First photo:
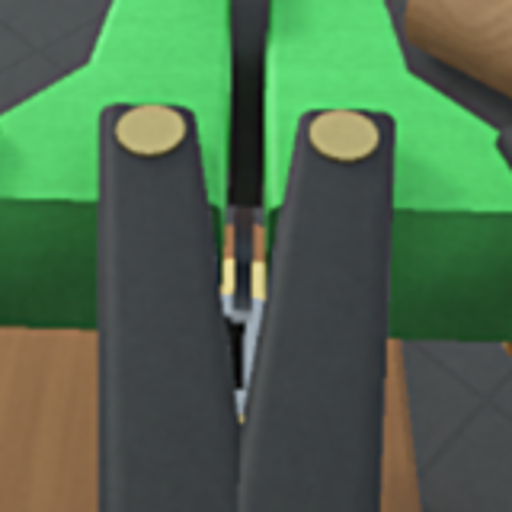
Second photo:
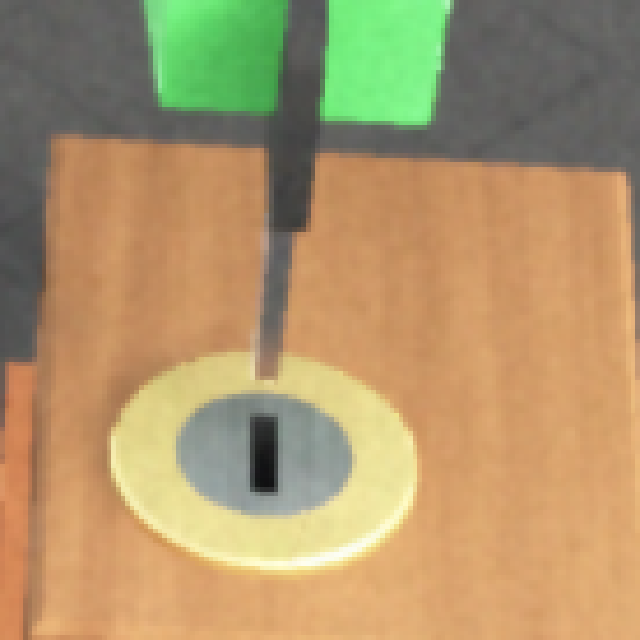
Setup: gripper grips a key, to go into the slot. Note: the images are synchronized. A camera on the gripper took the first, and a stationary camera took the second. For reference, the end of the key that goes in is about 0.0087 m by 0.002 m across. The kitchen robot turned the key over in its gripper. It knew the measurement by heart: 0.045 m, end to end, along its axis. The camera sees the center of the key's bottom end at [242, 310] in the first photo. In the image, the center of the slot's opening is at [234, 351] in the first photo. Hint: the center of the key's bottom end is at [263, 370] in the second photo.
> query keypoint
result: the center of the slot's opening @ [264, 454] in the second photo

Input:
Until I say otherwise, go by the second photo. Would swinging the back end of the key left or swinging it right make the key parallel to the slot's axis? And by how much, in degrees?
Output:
0°

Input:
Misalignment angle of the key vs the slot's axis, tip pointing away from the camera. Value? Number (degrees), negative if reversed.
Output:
0

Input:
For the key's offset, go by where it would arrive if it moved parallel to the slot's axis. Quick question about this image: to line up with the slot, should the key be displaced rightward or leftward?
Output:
It should be displaced rightward.

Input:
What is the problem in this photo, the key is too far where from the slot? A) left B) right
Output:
A

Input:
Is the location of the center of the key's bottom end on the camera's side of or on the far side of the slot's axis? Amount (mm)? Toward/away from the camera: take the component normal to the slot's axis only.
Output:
1 mm to the far side

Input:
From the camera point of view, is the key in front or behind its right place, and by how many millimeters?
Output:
Behind, 1 mm
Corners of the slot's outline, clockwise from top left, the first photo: [224, 315], [245, 315], [244, 390], [221, 389]
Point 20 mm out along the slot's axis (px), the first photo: [236, 214]
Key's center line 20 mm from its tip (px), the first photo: [245, 163]
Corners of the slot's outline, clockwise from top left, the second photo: [250, 415], [279, 416], [278, 494], [250, 492]
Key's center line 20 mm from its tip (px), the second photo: [283, 186]
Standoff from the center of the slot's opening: 8 mm
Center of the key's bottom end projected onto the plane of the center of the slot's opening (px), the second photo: [255, 441]
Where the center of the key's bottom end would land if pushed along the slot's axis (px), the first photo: [241, 363]

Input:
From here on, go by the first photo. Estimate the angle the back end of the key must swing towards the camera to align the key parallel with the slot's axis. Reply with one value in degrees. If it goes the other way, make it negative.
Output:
0
